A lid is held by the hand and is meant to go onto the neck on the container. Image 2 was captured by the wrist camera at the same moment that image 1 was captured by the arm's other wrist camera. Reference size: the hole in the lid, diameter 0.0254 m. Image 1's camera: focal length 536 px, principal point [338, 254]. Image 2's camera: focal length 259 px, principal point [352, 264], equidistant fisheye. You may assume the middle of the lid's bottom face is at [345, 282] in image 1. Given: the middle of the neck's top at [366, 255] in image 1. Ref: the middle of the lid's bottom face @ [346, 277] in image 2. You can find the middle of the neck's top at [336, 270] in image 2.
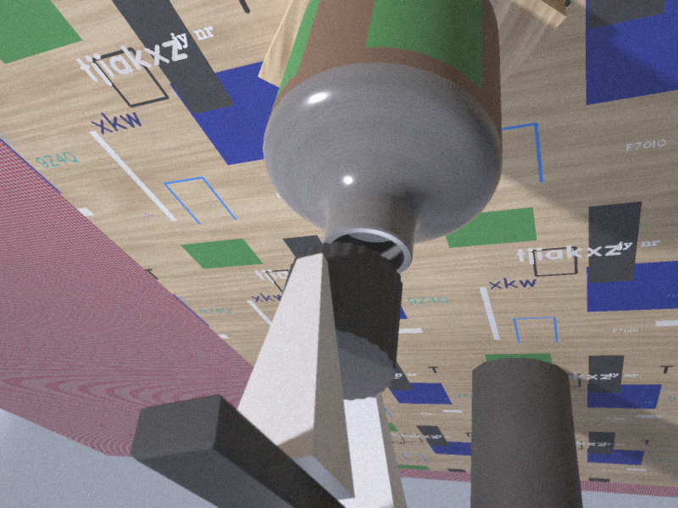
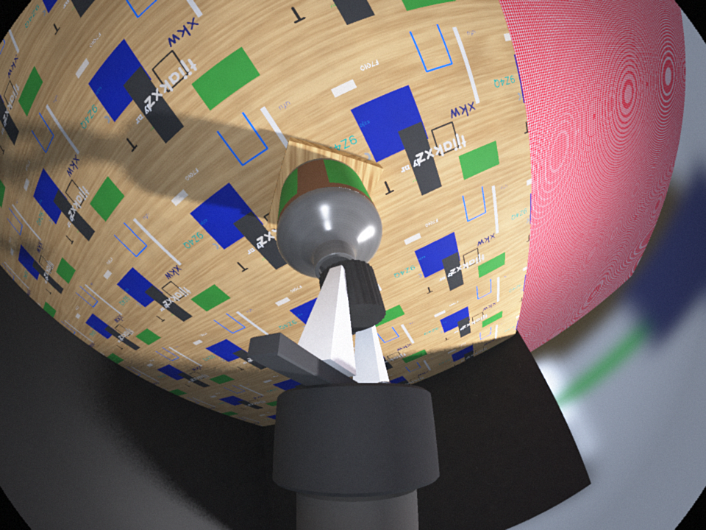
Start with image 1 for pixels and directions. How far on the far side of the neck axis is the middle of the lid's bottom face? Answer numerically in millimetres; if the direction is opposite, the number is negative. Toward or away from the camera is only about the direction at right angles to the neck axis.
1.6
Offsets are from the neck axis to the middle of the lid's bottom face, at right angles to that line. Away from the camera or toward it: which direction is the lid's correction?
Toward the camera.
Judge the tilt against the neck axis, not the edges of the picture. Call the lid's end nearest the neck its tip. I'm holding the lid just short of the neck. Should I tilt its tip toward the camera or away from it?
Toward the camera.
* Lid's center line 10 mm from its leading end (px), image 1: [339, 313]
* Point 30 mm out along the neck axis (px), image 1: [350, 359]
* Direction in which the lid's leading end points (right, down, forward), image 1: [0.15, -0.71, 0.69]
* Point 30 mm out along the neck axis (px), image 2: [345, 312]
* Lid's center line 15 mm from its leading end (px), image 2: [351, 301]
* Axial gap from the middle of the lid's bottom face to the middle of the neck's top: 8.5 mm
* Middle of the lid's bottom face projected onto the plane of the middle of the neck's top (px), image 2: [344, 267]
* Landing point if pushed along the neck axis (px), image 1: [349, 255]
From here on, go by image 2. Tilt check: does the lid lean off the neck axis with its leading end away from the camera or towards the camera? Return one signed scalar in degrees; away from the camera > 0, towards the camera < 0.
-9
